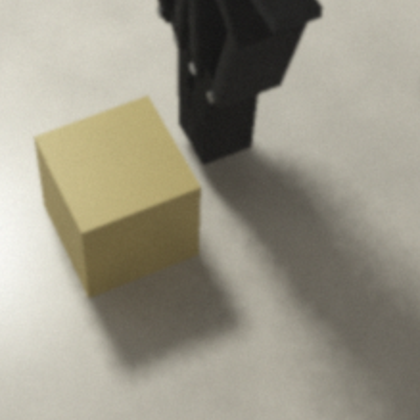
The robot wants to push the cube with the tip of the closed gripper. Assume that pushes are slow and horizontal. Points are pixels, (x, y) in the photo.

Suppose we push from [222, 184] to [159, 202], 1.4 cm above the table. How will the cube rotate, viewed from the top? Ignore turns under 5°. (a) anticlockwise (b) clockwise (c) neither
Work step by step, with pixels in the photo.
In the photo, it goes mostly left.
The center of mass is at [118, 197]. Projected to the push's height, it's at [119, 210].
The push's line passes through the center of mass.
Pushing left, through the center of mass, slides it with almost no turn.
Answer: c
